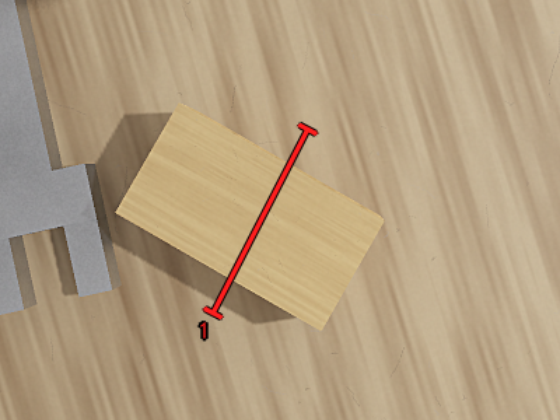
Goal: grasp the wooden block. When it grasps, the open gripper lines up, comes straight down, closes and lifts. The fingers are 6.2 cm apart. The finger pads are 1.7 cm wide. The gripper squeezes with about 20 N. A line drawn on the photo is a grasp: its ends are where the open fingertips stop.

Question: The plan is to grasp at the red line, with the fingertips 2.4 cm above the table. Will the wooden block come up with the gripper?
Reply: Yes
